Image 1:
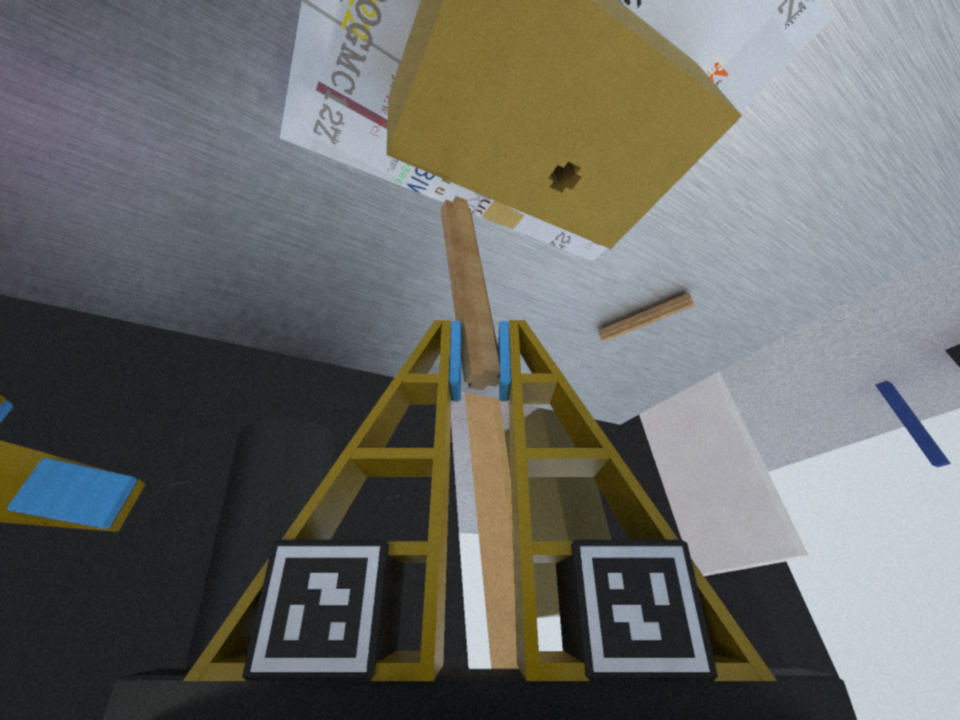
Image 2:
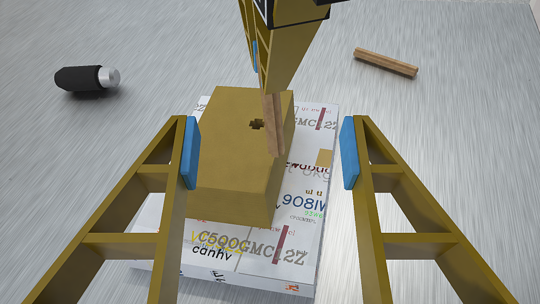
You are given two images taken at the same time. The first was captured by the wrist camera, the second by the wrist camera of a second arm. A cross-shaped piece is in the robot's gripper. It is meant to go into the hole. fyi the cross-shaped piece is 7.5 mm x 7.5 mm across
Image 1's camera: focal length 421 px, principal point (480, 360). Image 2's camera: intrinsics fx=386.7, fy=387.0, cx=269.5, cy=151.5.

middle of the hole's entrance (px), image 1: (564, 178)
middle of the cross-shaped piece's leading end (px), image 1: (455, 208)
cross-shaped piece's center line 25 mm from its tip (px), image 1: (466, 276)
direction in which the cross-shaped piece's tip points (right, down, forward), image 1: [-0.14, -0.84, 0.53]
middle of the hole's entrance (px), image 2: (257, 123)
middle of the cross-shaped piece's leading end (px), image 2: (276, 151)
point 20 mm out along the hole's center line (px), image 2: (252, 94)
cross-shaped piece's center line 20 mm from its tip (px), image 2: (273, 119)
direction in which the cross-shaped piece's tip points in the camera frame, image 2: [0.09, 0.72, 0.69]
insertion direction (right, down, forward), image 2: [0.09, 0.69, 0.72]
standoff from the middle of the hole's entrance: 7.5 mm
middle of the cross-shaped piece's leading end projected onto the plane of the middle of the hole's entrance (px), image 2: (277, 162)
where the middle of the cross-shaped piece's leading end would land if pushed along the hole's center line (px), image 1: (453, 191)

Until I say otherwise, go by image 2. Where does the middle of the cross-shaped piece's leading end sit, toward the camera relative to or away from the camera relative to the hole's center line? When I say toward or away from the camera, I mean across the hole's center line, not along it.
toward

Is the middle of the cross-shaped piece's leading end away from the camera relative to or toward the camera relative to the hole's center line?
toward

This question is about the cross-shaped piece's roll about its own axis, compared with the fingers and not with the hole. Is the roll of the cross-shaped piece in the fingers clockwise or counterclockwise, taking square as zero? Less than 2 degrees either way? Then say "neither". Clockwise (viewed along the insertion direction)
clockwise

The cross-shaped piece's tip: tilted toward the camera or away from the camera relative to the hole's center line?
toward

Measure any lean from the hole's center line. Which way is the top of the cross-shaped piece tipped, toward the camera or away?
away

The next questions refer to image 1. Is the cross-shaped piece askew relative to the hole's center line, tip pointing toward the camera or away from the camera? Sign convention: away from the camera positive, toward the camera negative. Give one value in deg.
-1
